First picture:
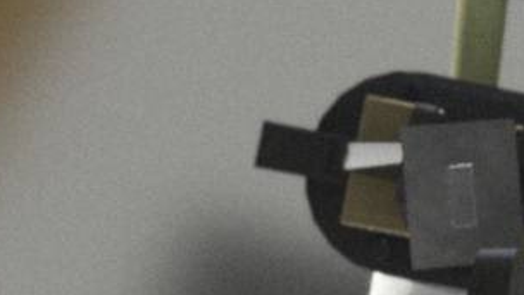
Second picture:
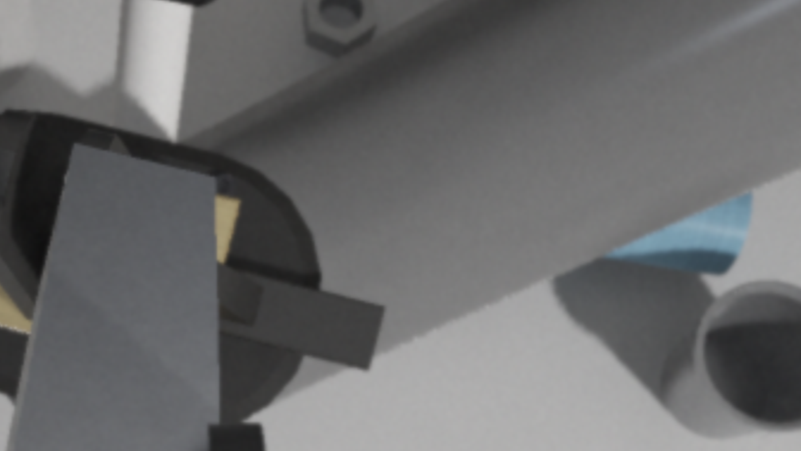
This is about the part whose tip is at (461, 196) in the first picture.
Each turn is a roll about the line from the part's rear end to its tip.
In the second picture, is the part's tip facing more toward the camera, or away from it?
away

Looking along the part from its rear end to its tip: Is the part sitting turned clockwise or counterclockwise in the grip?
clockwise

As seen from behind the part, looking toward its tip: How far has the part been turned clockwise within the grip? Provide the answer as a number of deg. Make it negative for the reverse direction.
+16

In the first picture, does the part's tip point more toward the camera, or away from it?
toward

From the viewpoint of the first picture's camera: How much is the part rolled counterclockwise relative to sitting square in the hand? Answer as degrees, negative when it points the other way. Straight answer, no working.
+16

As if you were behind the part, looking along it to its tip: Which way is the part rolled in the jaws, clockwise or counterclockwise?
clockwise
